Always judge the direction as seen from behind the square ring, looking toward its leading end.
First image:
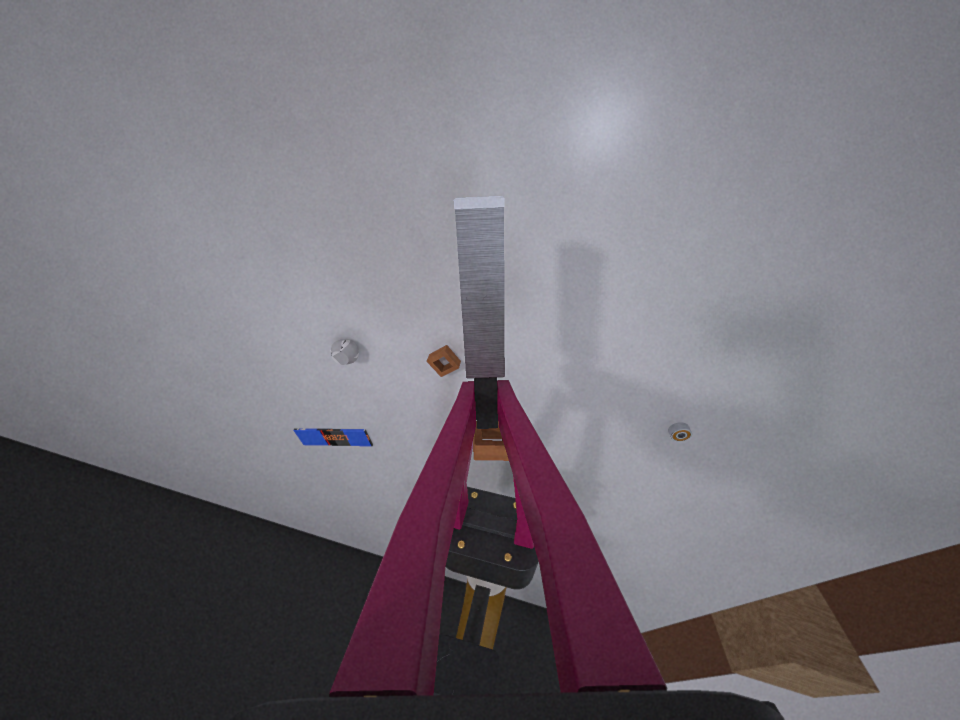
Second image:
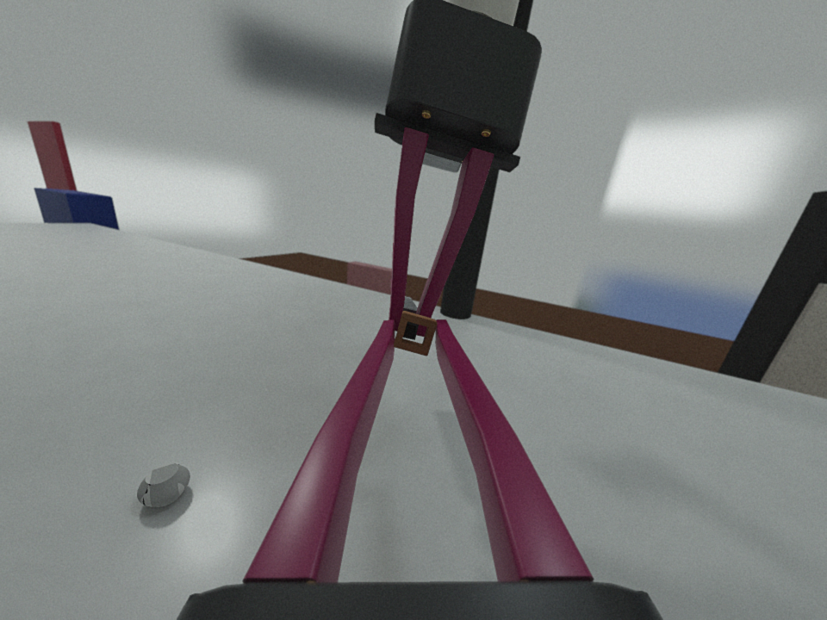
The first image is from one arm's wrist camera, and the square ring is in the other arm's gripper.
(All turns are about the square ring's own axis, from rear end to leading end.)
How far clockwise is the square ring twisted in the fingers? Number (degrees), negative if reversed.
16

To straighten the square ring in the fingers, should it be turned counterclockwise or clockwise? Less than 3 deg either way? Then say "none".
Counterclockwise
